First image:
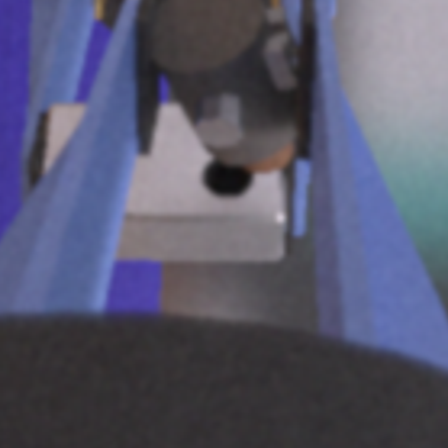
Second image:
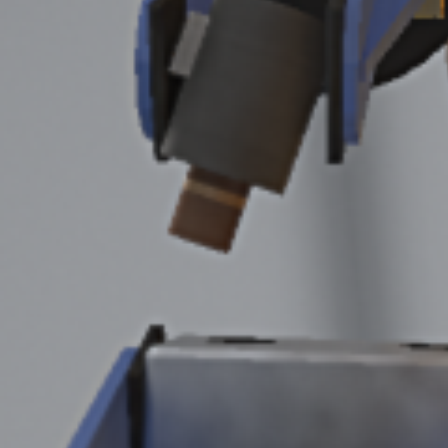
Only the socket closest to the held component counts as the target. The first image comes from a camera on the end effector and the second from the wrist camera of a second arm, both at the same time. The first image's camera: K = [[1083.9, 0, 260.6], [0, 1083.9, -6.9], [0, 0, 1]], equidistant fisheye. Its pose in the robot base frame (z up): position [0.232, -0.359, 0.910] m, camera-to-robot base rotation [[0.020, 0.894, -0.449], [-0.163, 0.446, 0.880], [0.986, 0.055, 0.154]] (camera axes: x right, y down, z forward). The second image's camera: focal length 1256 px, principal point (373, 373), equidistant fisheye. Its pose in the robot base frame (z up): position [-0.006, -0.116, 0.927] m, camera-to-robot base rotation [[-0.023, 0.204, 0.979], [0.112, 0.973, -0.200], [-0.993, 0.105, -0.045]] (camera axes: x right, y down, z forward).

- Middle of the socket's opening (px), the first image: (228, 176)
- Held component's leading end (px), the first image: (267, 153)
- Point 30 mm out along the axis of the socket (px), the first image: (226, 78)
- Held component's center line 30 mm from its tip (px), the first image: (215, 48)
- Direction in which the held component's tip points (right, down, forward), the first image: [0.28, 0.67, 0.68]
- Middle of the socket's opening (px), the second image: (241, 340)
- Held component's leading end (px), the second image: (198, 243)
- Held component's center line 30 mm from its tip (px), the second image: (265, 51)
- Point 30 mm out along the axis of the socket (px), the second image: (248, 132)
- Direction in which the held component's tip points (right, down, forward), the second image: [-0.33, 0.94, 0.10]
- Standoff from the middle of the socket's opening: 13.9 mm
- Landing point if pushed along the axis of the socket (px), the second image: (195, 337)
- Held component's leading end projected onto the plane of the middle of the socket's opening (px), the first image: (266, 195)
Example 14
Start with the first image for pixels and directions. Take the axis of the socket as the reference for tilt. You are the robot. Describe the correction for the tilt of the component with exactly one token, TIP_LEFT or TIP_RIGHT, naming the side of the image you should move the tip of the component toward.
TIP_LEFT
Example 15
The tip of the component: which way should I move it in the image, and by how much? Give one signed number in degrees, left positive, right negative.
17°
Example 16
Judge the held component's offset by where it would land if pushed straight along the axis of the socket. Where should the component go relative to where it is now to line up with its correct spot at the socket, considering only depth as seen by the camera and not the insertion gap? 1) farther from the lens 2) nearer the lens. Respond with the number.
1
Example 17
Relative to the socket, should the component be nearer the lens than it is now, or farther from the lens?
Farther
